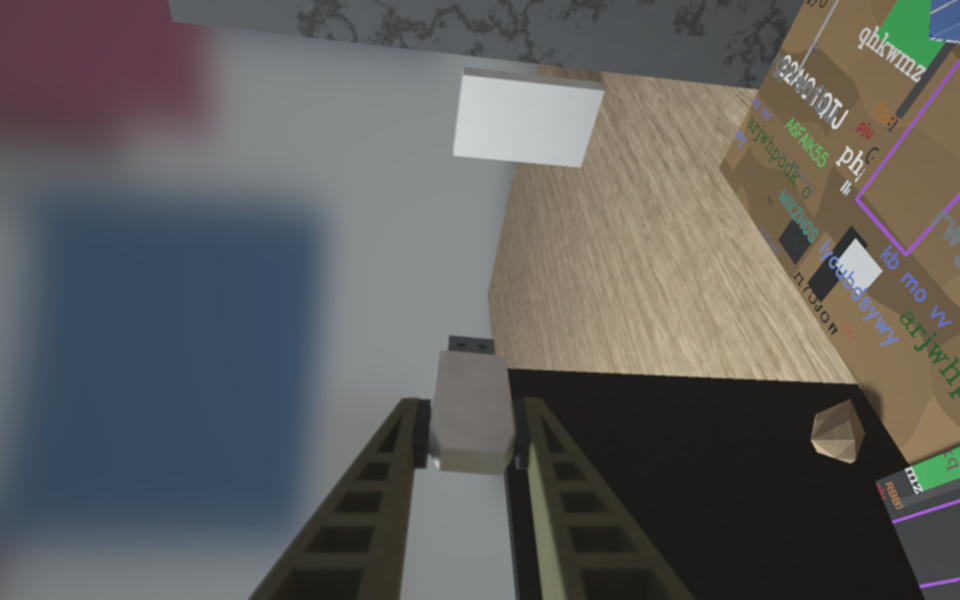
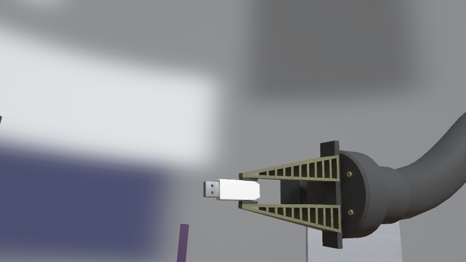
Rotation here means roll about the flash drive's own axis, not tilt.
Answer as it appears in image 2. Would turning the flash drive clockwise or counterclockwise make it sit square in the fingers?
clockwise

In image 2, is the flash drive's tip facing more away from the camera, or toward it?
toward

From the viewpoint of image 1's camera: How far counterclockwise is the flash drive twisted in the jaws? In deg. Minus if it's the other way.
-6

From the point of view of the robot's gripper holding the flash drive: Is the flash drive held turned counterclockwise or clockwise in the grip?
clockwise
